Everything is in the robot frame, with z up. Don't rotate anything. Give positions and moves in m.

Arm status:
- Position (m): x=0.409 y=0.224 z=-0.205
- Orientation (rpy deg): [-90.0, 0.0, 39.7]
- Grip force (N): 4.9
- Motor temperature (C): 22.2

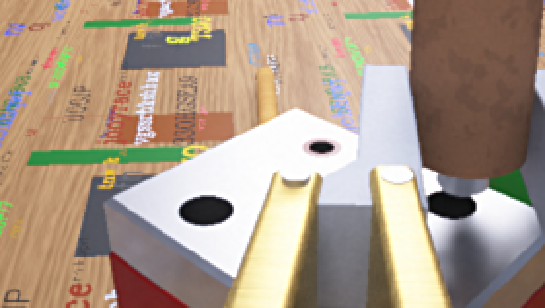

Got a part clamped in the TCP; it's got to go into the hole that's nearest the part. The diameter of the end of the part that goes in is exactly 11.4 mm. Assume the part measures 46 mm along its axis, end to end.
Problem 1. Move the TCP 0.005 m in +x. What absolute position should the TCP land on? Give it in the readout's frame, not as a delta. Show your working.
Now at x=0.409 y=0.224 z=-0.205
Move by x=0.005 y=0.000 z=0.000
x: 0.409 + 0.005 = 0.414
y: 0.224 + 0.000 = 0.224
z: -0.205 + 0.000 = -0.205
Answer: x=0.414 y=0.224 z=-0.205
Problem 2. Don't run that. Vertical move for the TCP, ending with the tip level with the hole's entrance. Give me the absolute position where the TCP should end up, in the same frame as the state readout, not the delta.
x=0.409 y=0.224 z=-0.210
